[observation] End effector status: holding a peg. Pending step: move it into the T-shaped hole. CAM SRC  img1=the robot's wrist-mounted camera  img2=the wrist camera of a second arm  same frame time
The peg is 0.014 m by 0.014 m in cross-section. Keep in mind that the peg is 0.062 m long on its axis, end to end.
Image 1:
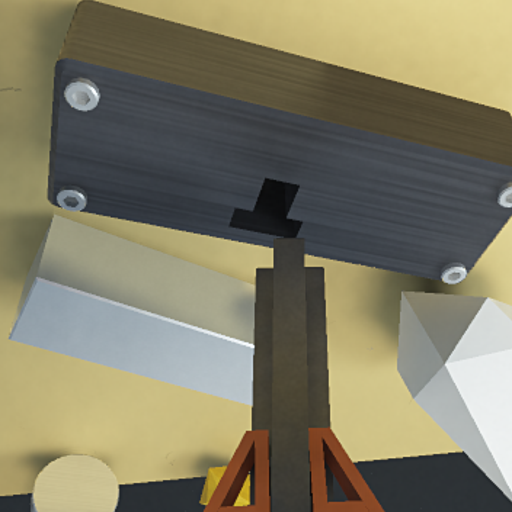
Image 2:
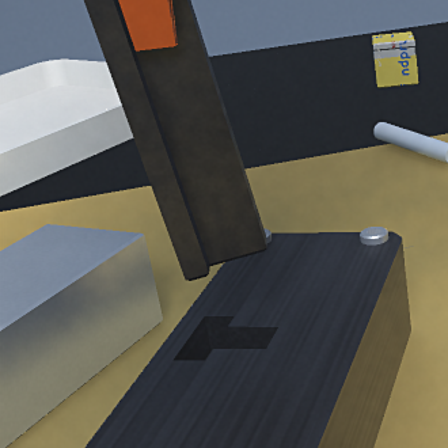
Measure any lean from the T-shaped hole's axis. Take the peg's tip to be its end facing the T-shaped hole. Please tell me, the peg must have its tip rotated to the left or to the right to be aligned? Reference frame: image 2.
To the left.
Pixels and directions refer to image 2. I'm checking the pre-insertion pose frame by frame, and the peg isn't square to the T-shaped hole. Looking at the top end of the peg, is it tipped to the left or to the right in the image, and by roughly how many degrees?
To the left, about 8°
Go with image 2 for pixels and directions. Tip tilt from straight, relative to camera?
3° toward the camera.
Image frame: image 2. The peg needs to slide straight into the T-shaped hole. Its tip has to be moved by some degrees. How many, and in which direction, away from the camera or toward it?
3 degrees, away from the camera.
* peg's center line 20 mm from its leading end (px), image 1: [290, 343]
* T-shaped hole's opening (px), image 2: [230, 337]
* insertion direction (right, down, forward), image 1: [-0.03, -0.75, 0.66]
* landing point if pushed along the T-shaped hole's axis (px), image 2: [244, 343]
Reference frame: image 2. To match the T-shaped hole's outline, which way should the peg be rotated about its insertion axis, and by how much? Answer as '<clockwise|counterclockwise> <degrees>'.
clockwise 19
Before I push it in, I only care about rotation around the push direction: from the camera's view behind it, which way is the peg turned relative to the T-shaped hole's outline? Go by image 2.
Counterclockwise
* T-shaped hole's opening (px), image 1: [272, 208]
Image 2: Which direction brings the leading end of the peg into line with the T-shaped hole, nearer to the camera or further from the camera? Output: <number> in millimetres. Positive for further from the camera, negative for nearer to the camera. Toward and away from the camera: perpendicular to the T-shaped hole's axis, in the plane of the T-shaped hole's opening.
3.4
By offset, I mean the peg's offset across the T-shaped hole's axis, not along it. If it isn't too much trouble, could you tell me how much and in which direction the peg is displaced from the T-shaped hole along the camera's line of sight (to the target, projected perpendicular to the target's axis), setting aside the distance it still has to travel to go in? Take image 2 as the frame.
3.4 mm toward the camera
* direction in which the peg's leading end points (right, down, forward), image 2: [0.22, 0.89, 0.40]
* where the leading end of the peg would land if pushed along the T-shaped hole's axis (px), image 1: [286, 199]
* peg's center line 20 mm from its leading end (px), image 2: [191, 149]
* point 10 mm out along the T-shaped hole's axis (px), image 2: [221, 289]
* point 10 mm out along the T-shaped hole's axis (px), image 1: [273, 239]
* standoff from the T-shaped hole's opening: 17.5 mm
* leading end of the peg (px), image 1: [289, 256]
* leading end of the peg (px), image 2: [228, 256]
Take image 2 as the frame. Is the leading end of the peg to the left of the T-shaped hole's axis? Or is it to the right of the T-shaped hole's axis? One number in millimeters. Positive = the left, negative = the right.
-2.2
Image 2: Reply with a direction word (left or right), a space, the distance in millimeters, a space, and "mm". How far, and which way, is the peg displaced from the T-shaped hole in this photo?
right 2.2 mm
